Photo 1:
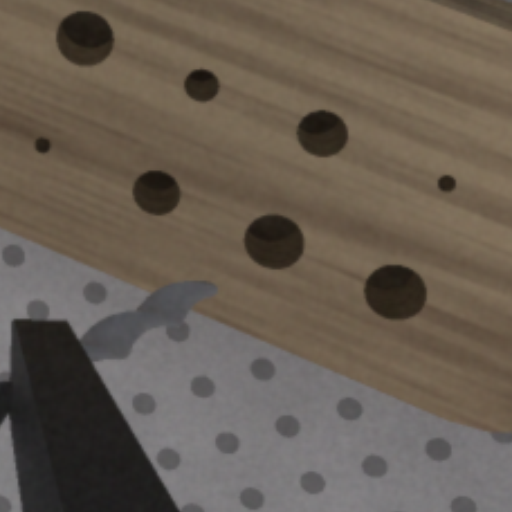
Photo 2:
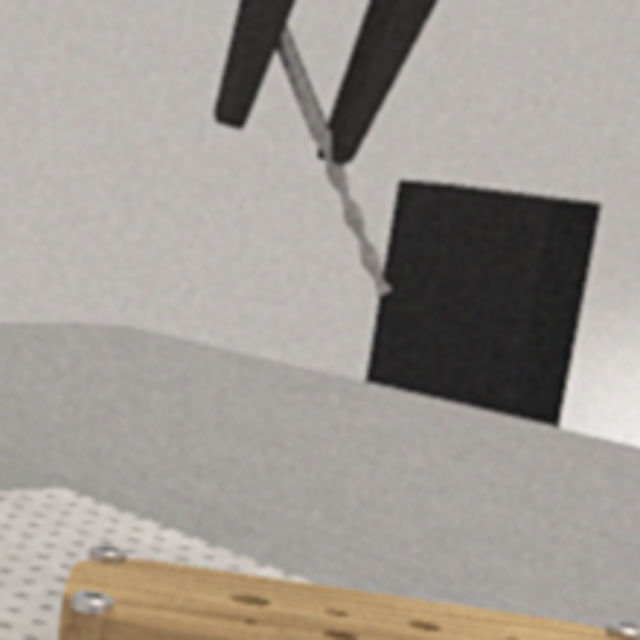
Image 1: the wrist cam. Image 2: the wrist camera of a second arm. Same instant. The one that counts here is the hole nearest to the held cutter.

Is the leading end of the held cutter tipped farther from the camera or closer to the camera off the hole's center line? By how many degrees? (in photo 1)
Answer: Farther, 5 degrees

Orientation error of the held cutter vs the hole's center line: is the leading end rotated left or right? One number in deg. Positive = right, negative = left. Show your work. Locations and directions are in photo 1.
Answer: Leading end at (201, 289)
10 mm back along its center line: (130, 329)
If it were straight, that would be at (203, 352)
The difference has a component of 73.0 px left
At about 14.34 px/mm, that's 73.0 / 14.34 = 5.1 mm
Its rear end leans asin(5.1 / 10) = 31° that way, so its leading end points right
=> 31

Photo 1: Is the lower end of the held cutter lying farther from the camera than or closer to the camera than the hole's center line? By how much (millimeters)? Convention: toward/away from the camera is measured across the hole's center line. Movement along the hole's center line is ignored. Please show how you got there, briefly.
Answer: Photo 1: leading end at (201, 289), hole at (201, 85)
Photo 2: leading end at (383, 292), hole at (336, 613)
Let g be the gap along the axis, d the offset away from photo 1's camera, and s the offset to the right in photo 1
s ≈ -0.9 mm
In photo 1 it looks 15.6 mm out along the axis: 0.3 g + 0.95 d + 0.01 s = 15.6
In photo 2 it looks 52.5 mm out along the axis: 0.97 g - 0.21 d + 0.12 s = 52.5
Solving: g = 54.1 mm, d = -0.7 mm
=> Closer, 0.7 mm

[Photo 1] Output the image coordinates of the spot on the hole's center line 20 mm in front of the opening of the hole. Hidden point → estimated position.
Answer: (205, 144)

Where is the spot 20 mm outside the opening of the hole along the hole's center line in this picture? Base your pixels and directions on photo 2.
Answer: (355, 497)

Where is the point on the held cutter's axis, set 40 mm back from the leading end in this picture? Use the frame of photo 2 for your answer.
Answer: (292, 63)

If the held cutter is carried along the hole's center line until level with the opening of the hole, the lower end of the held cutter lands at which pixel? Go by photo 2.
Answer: (330, 612)

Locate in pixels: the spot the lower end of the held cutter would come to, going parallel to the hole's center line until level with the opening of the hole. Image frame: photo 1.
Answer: (193, 81)
